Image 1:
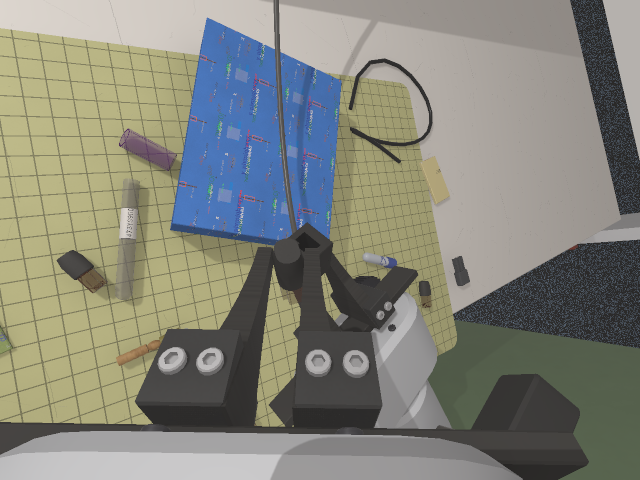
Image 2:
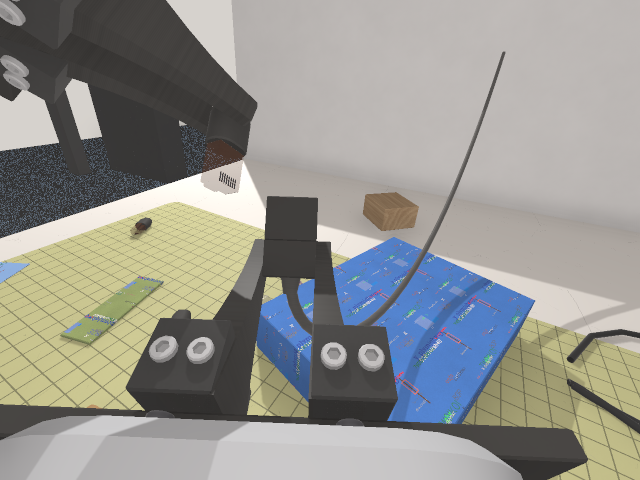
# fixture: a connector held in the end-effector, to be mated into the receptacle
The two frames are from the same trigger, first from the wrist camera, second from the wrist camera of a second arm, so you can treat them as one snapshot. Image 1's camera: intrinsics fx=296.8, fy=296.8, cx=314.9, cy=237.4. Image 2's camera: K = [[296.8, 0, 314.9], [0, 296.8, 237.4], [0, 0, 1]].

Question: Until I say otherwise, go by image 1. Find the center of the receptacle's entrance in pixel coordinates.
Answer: [307, 242]
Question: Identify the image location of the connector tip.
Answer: [293, 292]
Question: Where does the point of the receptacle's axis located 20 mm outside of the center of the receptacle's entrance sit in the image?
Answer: [308, 219]
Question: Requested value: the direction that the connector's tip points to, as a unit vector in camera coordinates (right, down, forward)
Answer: [0.01, 0.63, 0.78]
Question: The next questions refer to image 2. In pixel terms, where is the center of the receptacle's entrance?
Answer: [294, 203]
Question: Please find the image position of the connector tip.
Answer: [219, 187]
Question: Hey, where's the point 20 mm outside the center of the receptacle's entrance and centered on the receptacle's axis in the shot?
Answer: [296, 155]
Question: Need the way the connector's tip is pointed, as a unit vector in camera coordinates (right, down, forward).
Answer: [-0.08, 0.97, -0.24]
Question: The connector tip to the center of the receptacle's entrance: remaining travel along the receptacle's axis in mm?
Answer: 0.7 mm
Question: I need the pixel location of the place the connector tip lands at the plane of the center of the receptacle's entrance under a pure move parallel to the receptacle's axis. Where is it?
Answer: [219, 189]
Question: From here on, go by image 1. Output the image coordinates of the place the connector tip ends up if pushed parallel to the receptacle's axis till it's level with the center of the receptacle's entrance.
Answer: [293, 293]
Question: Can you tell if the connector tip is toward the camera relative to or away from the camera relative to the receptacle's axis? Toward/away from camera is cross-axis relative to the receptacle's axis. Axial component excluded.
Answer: Toward
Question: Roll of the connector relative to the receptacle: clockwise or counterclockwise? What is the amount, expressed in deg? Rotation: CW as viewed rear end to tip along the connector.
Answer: Clockwise, 28.3°
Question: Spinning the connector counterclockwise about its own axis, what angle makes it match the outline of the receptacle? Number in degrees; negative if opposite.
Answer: 28.3
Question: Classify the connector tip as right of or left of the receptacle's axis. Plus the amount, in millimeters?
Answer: Left, 7.9 mm
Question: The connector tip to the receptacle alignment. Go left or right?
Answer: Right
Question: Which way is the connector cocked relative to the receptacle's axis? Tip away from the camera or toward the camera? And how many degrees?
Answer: Toward, 5.5°
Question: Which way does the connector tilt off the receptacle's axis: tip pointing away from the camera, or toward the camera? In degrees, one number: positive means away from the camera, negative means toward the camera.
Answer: -5.5
